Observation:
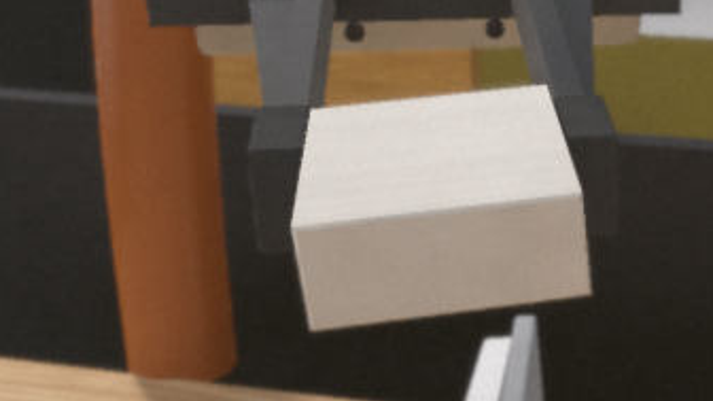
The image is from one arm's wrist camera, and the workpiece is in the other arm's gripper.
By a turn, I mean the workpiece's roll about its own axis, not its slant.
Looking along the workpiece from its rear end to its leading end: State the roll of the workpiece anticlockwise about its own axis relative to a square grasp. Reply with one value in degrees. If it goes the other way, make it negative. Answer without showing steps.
-4
